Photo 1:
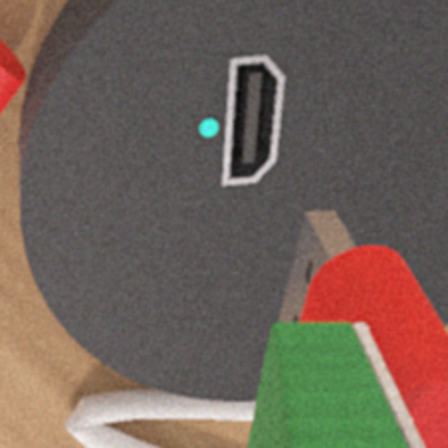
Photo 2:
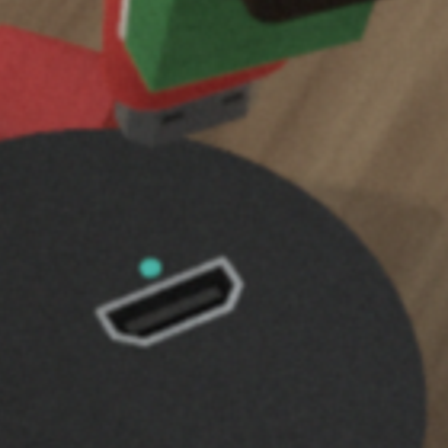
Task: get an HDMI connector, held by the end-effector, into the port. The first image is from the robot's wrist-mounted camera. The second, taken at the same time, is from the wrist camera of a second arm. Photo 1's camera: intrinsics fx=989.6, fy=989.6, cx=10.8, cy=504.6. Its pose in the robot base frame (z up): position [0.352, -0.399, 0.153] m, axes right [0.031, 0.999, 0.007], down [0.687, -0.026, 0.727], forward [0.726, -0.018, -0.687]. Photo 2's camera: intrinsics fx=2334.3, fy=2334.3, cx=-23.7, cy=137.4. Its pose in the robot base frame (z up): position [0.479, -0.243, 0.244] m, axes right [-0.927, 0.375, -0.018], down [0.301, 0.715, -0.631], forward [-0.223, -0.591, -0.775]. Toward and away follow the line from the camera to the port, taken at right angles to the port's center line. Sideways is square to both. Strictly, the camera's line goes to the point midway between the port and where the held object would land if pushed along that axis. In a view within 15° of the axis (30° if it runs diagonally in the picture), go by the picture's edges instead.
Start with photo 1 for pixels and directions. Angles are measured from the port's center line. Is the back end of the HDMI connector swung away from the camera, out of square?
Yes
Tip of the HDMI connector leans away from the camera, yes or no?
No
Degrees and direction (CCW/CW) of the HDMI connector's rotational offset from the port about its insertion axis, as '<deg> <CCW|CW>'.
6 CW
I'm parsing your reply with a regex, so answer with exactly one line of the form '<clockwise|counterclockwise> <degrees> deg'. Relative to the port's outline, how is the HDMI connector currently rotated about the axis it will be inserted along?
clockwise 6 deg
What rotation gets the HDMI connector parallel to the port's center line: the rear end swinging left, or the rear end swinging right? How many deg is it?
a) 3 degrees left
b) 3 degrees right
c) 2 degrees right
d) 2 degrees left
a
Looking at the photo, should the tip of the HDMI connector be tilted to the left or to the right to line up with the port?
To the right.
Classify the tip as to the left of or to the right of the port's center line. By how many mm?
0.2 mm right
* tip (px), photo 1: (311, 272)
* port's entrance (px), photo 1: (253, 122)
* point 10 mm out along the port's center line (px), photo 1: (268, 162)
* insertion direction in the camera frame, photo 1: [-0.01, -0.73, 0.69]
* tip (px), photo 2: (190, 115)
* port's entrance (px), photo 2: (174, 305)
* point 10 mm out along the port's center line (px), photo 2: (178, 250)
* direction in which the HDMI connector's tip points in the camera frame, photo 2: [0.01, 0.56, 0.83]
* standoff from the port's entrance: 32.2 mm
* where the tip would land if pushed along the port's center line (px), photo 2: (175, 306)
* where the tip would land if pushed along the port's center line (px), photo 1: (254, 122)
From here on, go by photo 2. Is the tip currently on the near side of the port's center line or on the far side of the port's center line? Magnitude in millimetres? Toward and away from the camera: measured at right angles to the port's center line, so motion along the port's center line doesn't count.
0.1 mm to the near side
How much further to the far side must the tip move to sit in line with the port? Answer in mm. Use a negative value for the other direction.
0.1
